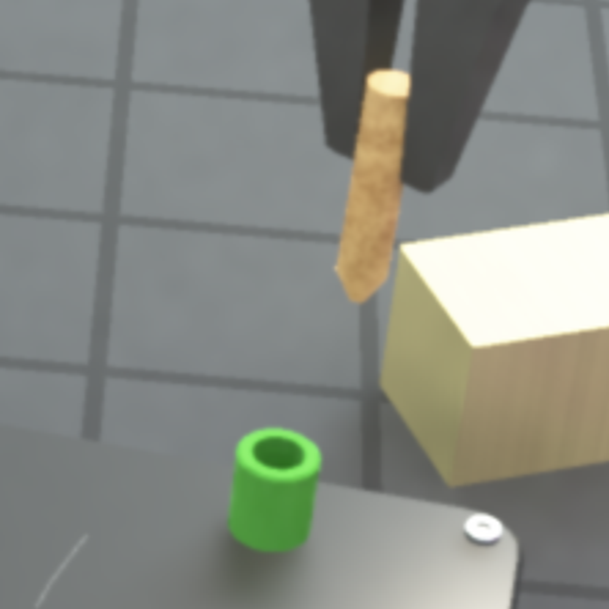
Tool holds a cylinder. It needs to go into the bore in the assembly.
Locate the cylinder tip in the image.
(357, 297)
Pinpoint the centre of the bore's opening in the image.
(278, 453)
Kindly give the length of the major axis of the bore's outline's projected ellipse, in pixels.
55 px
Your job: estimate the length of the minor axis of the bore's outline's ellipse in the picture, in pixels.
33 px
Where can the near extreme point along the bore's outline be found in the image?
(276, 469)
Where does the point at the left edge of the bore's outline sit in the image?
(251, 449)
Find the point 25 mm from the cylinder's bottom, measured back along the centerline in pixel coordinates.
(389, 112)
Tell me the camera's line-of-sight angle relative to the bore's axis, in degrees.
52 deg
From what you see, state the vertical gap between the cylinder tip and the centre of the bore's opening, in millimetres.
21.1 mm
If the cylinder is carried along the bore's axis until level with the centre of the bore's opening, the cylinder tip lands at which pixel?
(337, 437)
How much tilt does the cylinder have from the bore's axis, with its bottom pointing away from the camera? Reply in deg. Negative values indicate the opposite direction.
-5
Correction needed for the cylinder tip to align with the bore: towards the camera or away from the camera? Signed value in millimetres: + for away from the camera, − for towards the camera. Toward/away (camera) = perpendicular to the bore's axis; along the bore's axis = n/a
-4.8
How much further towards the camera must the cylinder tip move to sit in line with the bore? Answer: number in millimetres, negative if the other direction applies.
+4.8
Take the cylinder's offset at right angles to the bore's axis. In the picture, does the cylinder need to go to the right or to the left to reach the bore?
It needs to go to the left.
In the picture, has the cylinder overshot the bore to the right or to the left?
It has overshot to the right.
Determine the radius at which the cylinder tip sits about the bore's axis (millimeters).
8.3 mm
